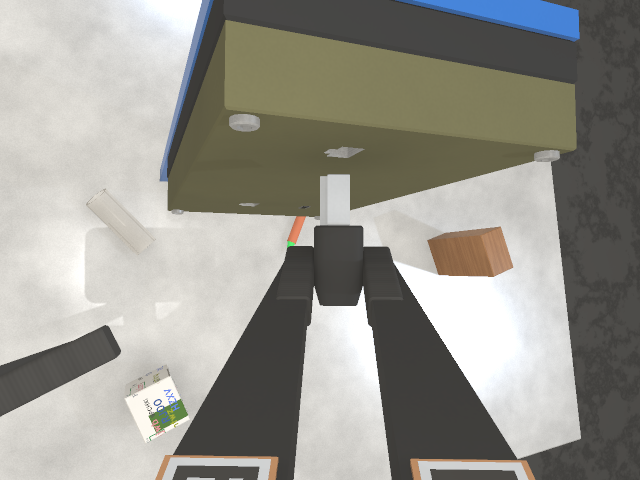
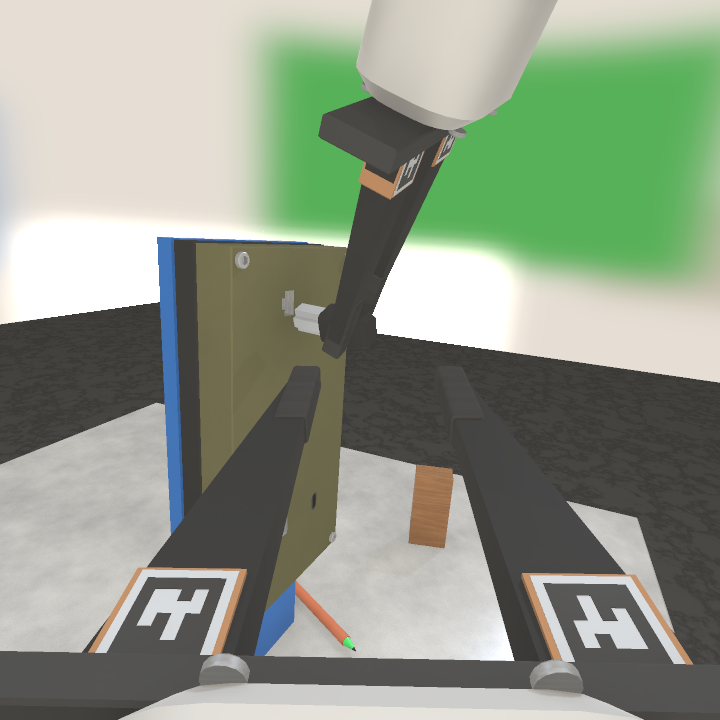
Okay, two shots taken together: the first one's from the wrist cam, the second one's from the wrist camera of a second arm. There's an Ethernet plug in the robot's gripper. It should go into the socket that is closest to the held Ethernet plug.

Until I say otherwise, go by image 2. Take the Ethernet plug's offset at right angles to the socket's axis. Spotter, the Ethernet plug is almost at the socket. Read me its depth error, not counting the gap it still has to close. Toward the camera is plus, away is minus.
-1.6 mm

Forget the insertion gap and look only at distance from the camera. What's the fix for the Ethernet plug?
Move it toward the camera.

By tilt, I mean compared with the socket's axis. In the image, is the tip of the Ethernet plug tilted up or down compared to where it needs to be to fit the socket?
up

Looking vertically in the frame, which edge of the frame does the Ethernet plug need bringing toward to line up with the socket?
The top edge

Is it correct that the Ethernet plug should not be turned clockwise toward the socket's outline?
No
